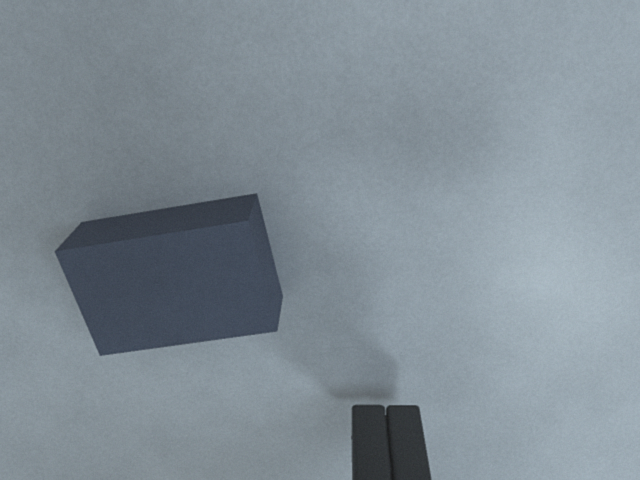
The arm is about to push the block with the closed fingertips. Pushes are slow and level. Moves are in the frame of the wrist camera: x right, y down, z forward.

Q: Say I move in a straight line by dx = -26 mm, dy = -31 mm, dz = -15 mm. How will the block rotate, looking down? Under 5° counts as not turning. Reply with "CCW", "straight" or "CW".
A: CCW

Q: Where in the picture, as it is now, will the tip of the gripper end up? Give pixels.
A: (261, 287)
